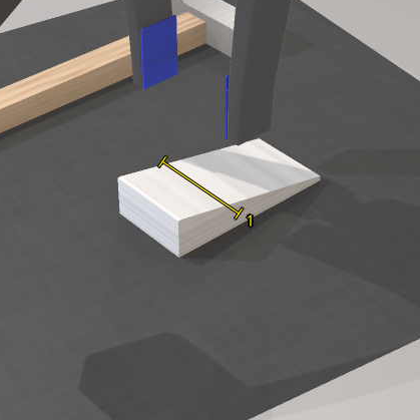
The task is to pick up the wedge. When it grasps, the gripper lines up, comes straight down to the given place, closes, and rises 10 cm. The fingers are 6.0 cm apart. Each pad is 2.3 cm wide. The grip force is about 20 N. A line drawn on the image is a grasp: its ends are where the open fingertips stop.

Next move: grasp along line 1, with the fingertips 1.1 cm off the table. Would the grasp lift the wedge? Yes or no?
Yes
